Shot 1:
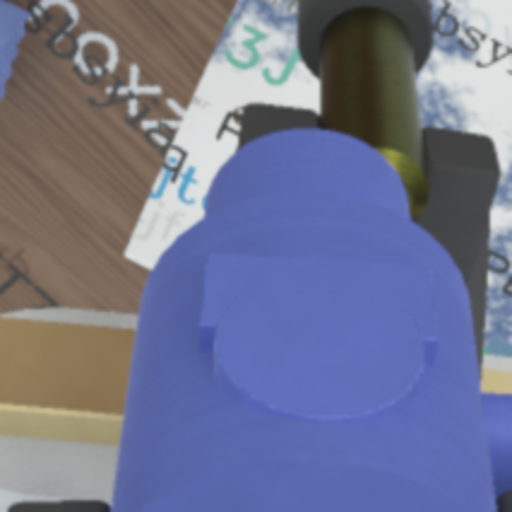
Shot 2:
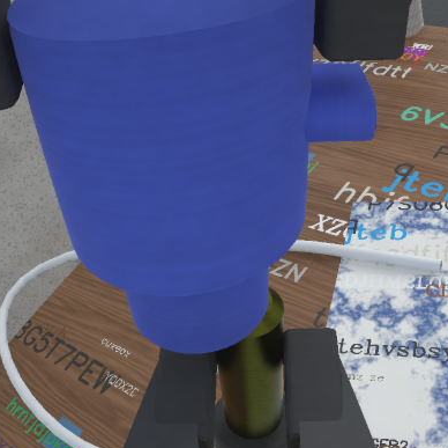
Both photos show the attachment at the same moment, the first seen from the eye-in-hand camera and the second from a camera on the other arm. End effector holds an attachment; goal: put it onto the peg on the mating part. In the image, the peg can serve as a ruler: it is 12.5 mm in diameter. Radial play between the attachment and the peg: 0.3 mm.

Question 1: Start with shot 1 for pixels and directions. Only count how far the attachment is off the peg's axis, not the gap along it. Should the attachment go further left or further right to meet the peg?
right

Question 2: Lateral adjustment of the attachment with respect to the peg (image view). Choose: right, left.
Right

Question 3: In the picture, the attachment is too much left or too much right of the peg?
Too much left
